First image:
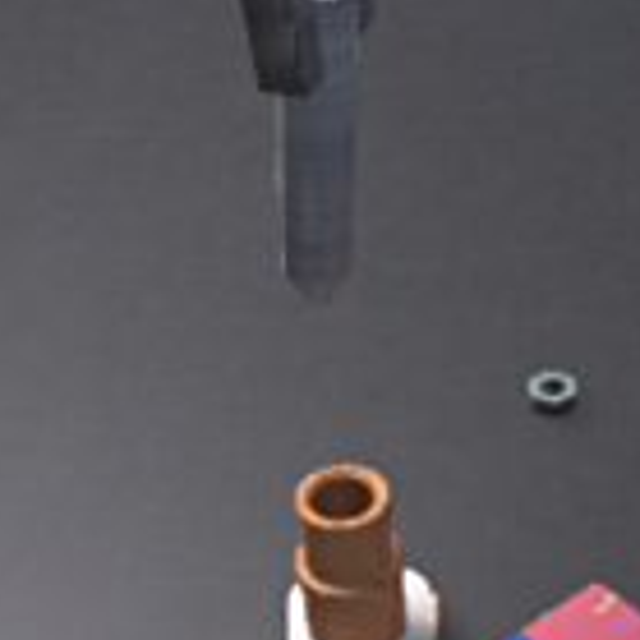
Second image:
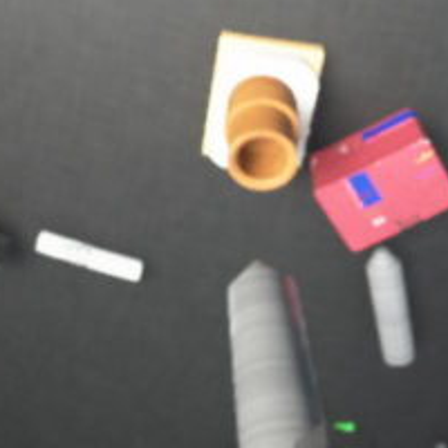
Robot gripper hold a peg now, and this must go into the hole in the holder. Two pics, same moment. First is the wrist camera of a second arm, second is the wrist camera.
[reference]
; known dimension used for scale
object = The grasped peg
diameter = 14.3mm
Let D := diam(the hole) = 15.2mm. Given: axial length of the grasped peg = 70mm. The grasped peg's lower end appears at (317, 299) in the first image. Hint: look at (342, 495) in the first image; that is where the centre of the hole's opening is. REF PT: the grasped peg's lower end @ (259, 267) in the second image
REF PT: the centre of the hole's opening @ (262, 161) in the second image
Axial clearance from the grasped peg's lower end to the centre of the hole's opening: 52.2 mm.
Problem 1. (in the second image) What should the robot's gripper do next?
Swing the peg's tail end 4° to the left and 3° toward the viewer, pivoting on its tip. Shift the peg 0.7 mm to the right and 0.6 mm away from the viewer. Then slide it straight in.
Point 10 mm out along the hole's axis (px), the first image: (338, 460)
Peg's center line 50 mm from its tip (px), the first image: (316, 80)
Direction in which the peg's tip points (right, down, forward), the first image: [-0.06, 0.76, 0.64]
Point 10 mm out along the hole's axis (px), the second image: (262, 178)
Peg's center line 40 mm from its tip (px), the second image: (277, 403)
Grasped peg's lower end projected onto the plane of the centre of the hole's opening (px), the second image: (259, 159)
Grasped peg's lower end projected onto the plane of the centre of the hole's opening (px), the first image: (338, 493)

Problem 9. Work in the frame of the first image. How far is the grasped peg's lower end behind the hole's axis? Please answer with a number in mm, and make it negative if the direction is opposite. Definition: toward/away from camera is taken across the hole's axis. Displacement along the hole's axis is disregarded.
0.6
